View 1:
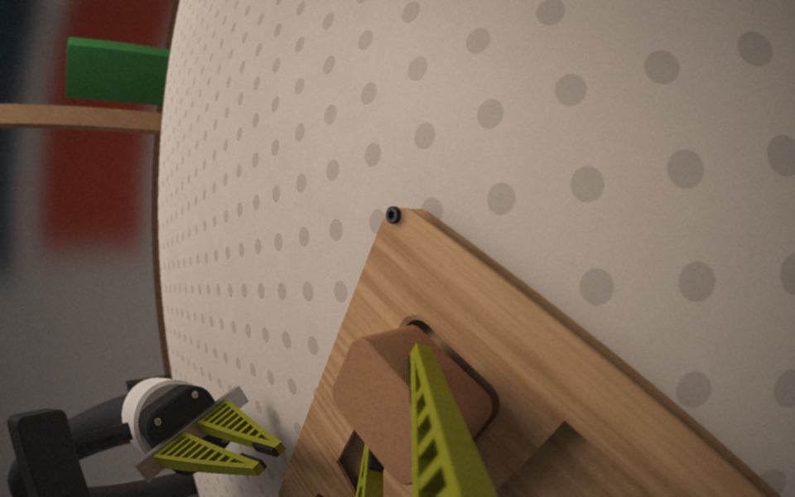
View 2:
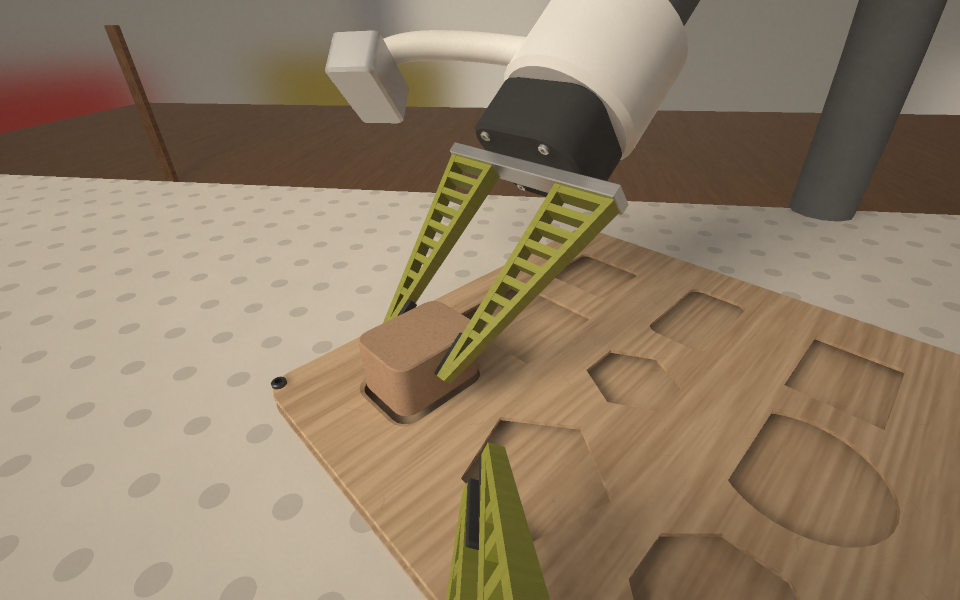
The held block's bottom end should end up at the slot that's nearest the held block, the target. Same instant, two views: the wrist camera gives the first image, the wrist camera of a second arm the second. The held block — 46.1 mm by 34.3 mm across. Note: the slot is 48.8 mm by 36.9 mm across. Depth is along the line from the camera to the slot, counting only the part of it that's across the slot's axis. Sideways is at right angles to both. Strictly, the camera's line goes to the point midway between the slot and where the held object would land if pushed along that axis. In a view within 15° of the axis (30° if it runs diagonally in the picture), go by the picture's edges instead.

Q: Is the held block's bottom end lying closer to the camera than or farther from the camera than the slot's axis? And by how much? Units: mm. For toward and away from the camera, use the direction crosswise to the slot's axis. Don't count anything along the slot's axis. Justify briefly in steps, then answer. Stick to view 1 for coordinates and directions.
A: View 1: leading end at (432, 391), slot at (434, 389)
View 2: leading end at (423, 376), slot at (423, 378)
Let g be the gap along the axis, d the offset away from view 1's camera, and s the offset downward in view 1
s ≈ 0.3 mm
In view 1 it looks 0.9 mm out along the axis: 0.69 g + 0.72 d = 0.9
In view 2 it looks 1.2 mm out along the axis: 0.74 g - 0.67 d + 0.09 s = 1.2
Solving: g = 1.5 mm, d = -0.1 mm
Answer: closer, 0.1 mm
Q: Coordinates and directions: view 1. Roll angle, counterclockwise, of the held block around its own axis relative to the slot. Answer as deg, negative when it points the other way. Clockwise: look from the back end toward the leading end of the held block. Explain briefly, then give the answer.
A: Across its leading end, its midline runs from (394, 351) to (474, 434)
Matched to the slot, that would run from (394, 351) to (474, 434)
So it's rolled about 0°
Answer: 0
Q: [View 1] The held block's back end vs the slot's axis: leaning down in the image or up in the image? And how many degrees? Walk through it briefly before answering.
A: Leading end at (432, 391)
20 mm back along its center line: (393, 408)
If it were straight, that would be at (393, 408)
The difference has a component of 0.1 px down in the image
At about 2.97 px/mm, that's 0.1 / 2.97 = 0.0 mm
Its back end leans asin(0.0 / 20) = 0° that way
Answer: 0°
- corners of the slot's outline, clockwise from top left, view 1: (411, 311), (507, 401), (455, 463), (378, 378)
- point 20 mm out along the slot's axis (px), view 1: (395, 406)
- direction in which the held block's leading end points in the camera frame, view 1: [0.70, -0.03, 0.71]
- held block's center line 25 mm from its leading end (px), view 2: (418, 333)
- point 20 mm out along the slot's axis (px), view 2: (419, 345)
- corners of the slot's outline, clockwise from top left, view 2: (357, 385), (438, 339), (487, 372), (403, 429)
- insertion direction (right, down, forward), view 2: [0.01, 0.84, 0.54]
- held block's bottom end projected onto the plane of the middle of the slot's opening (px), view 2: (423, 378)
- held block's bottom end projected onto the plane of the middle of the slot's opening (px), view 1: (434, 390)
